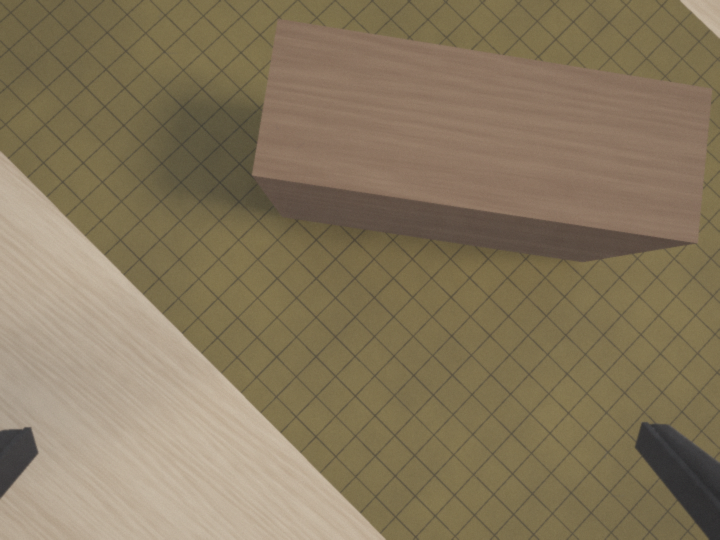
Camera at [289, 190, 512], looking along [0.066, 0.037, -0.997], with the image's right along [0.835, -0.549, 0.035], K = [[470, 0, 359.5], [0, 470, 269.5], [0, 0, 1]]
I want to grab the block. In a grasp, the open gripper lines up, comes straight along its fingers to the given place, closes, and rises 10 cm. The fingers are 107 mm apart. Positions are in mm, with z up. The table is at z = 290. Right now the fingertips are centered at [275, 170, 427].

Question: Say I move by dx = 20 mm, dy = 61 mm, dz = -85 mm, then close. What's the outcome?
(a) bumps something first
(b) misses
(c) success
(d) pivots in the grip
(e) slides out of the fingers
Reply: a

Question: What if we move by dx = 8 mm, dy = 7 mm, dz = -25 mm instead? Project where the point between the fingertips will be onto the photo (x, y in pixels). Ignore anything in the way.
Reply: [354, 361]

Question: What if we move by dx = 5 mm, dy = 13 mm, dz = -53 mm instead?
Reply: [334, 337]
